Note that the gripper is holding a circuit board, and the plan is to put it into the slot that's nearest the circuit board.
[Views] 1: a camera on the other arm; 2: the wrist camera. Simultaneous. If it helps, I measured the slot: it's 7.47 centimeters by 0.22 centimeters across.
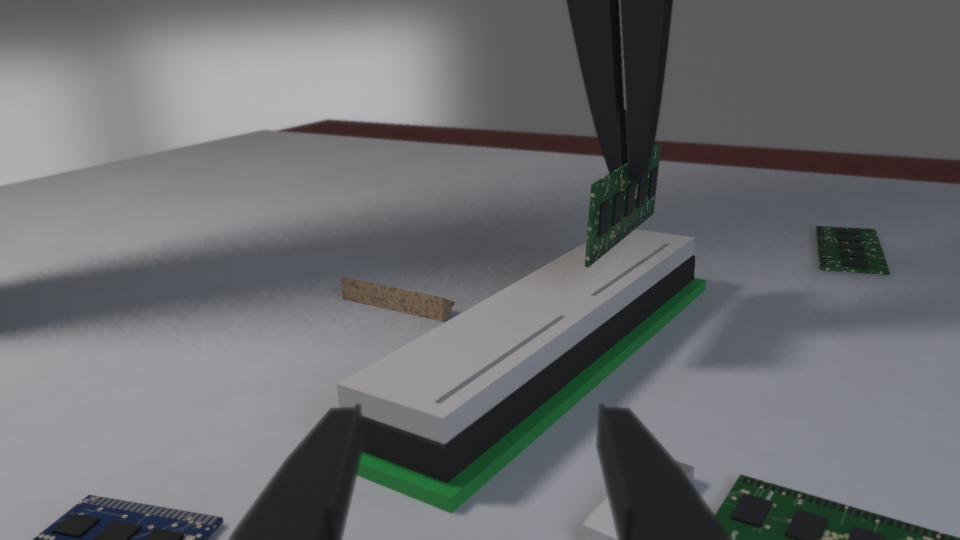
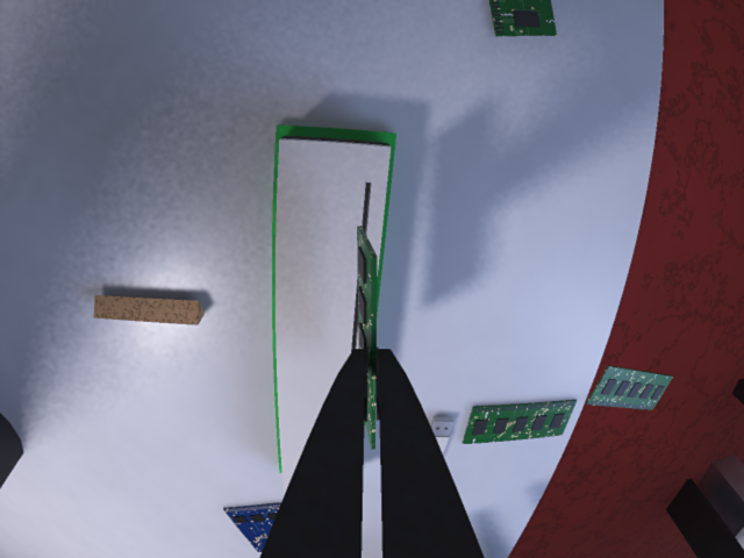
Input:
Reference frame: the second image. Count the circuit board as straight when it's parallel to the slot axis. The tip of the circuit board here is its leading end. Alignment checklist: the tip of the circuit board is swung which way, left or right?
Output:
left
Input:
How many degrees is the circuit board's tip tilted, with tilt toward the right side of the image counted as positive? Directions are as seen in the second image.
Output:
-5°
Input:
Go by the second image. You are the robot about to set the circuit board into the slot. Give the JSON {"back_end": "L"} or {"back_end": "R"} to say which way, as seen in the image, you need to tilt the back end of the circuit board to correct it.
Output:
{"back_end": "L"}
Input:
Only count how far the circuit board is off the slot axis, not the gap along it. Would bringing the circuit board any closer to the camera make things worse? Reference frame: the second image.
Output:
No
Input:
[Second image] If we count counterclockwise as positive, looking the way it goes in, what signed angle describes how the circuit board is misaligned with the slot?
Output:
5°
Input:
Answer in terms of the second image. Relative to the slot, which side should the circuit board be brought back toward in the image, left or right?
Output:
Right
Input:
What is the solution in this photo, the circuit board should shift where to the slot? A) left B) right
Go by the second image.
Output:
B
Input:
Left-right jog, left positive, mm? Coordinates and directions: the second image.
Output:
-2 mm
